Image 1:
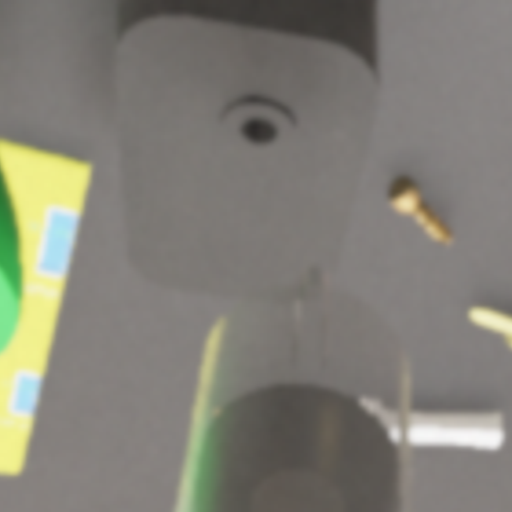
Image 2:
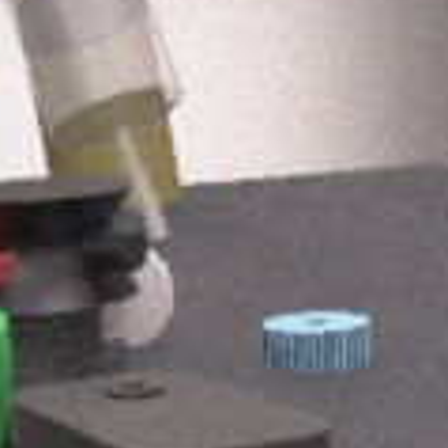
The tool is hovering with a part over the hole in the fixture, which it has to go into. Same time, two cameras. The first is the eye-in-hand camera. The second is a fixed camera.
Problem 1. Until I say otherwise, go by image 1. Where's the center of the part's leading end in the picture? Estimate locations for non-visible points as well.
(314, 276)
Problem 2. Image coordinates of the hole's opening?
(259, 131)
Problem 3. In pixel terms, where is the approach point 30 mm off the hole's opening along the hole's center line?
(254, 330)
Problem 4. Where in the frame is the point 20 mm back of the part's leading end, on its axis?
(308, 364)
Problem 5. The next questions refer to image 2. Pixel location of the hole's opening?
(134, 385)
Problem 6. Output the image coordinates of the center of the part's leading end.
(161, 241)
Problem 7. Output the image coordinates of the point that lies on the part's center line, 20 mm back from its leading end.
(122, 130)
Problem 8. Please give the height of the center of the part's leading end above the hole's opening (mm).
22.7
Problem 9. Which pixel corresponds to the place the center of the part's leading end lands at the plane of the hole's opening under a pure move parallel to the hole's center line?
(168, 377)
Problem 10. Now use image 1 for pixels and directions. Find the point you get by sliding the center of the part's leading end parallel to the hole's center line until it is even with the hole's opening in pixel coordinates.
(316, 127)
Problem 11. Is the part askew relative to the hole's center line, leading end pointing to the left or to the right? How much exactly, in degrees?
3° right
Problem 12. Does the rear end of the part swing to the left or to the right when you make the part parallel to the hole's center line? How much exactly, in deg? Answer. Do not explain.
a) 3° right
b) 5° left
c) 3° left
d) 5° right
a
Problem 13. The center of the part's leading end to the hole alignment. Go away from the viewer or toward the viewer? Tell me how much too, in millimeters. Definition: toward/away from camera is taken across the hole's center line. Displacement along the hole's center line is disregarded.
1.7 mm away
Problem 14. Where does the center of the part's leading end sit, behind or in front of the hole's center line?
In front
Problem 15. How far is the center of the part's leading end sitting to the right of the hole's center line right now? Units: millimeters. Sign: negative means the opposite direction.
7.6
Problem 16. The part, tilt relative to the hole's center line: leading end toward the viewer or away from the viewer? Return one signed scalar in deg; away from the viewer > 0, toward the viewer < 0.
27
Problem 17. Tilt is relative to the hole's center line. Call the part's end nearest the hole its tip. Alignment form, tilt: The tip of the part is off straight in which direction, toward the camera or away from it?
The tip is off straight by 27° away from the camera.
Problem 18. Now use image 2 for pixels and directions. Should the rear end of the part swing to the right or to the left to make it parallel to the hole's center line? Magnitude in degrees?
16° right
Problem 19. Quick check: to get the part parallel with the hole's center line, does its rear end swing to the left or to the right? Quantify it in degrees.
16° right
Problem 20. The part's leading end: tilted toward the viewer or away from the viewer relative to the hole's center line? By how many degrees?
23° toward
